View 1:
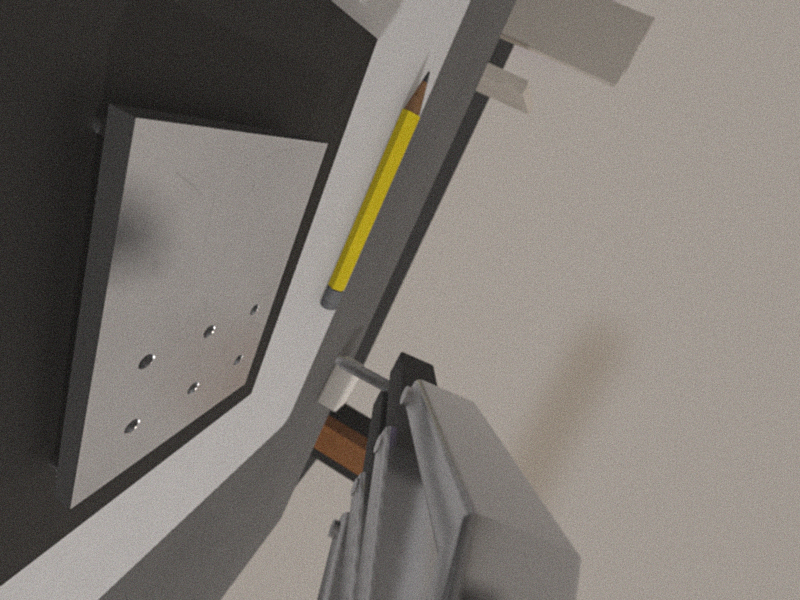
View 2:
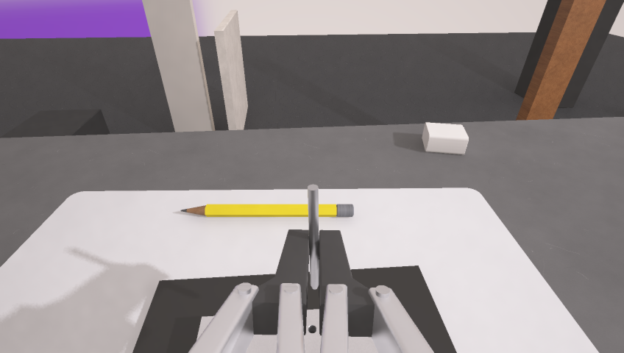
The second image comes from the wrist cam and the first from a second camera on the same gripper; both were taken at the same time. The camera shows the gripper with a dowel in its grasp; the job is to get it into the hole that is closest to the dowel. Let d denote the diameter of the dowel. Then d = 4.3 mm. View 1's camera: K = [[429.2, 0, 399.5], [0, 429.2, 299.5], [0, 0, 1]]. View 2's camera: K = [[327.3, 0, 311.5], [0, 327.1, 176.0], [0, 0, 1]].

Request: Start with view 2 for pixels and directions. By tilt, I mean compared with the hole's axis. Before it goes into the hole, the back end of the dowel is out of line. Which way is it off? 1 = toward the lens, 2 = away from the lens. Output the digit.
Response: 2
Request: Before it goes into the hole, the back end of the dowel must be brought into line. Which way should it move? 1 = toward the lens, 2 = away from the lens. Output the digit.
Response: 1
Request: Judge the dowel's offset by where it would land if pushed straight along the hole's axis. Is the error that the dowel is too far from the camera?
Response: Yes
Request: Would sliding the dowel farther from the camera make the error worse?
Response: Yes
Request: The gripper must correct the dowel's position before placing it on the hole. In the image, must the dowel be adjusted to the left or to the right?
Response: To the left
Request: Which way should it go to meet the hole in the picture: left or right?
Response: Left
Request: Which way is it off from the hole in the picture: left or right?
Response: Right
